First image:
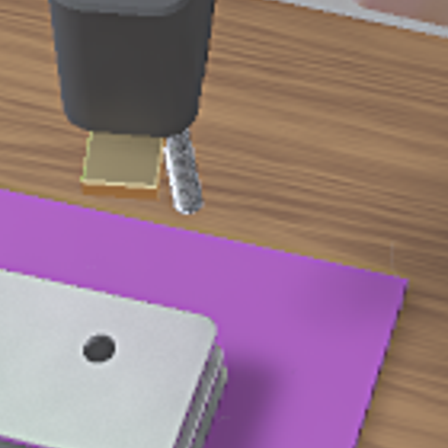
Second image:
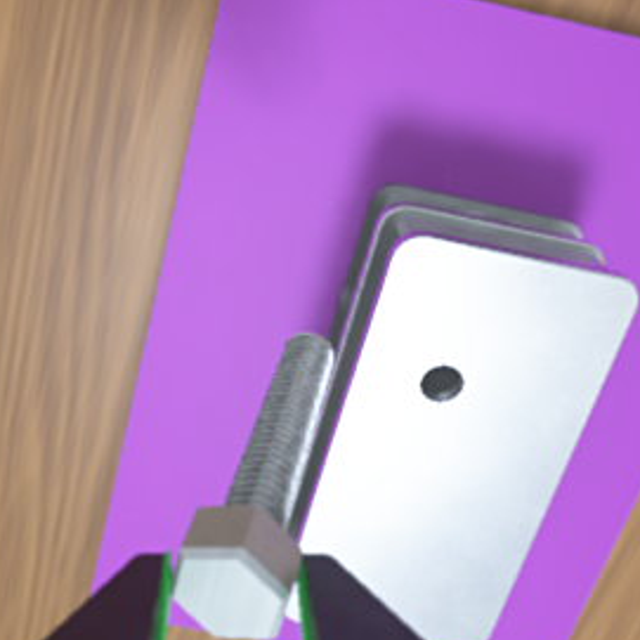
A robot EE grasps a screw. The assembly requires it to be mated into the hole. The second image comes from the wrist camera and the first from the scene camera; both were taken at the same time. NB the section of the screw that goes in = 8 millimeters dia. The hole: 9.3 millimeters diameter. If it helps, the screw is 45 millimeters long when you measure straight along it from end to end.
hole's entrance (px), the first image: [99, 348]
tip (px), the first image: [189, 205]
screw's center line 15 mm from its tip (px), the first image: [181, 164]
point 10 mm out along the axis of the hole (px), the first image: [93, 331]
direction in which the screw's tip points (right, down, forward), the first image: [0.06, 0.77, 0.63]
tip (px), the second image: [309, 352]
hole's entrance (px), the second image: [441, 383]
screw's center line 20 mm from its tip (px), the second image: [279, 440]
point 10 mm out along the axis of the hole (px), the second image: [454, 415]
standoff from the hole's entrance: 29 mm
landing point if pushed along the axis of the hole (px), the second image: [295, 267]
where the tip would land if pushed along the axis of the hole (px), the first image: [202, 258]

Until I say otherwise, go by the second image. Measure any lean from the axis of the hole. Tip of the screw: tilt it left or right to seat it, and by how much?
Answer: Left by 16°

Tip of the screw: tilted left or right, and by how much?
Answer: Right by 16°

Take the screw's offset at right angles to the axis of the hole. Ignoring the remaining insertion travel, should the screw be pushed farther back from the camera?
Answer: Yes.

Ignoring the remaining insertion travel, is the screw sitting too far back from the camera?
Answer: No.
